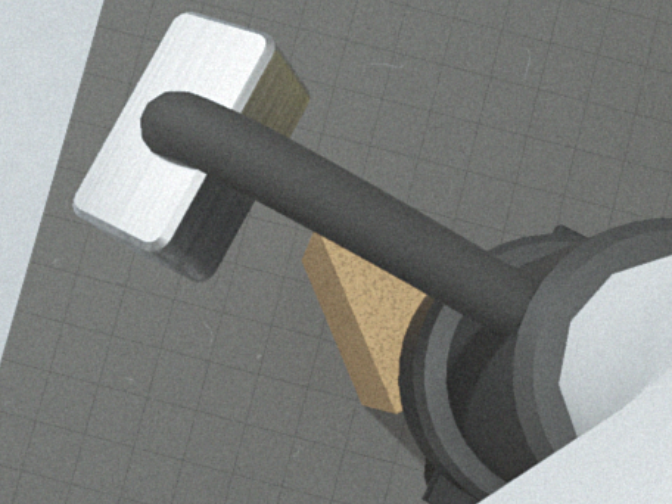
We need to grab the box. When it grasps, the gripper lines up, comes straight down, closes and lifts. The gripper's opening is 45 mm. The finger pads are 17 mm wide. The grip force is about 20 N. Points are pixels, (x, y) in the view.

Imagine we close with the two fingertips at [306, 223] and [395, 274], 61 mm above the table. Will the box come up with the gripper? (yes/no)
no
